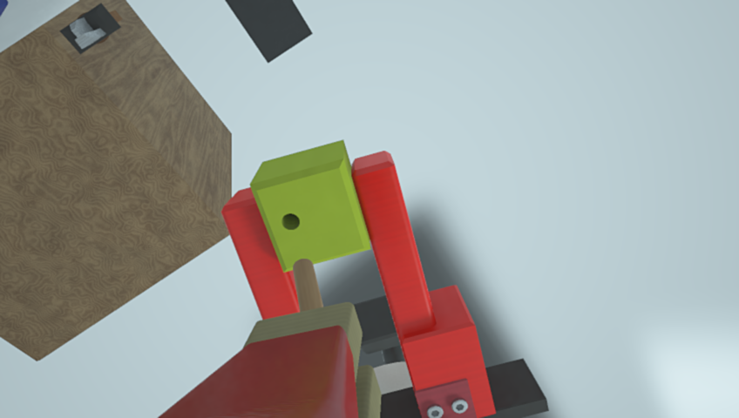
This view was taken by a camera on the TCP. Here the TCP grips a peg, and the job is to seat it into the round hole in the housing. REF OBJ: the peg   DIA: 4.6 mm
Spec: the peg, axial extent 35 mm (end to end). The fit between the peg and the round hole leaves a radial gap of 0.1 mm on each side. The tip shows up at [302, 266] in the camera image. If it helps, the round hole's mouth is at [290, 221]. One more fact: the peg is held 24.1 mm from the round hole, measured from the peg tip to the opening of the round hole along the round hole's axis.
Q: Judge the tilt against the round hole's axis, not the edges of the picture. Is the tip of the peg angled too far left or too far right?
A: Too far left

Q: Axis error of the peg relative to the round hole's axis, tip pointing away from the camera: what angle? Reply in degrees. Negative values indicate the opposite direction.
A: -2

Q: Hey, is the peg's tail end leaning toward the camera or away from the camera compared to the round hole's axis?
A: away

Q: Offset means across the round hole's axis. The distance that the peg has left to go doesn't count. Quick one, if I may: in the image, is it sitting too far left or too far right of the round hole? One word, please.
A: right

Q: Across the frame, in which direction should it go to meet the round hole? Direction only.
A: left

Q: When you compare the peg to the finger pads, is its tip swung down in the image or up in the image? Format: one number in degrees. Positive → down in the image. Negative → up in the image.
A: -12

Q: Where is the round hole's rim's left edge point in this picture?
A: [281, 220]

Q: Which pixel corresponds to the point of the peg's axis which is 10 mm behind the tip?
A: [308, 292]

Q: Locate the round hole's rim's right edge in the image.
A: [299, 223]

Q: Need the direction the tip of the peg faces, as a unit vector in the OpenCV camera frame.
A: [-0.25, -0.43, 0.87]

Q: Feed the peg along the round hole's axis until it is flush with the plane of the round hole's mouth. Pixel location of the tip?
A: [310, 222]

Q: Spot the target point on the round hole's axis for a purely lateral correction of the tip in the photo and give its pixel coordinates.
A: [279, 265]
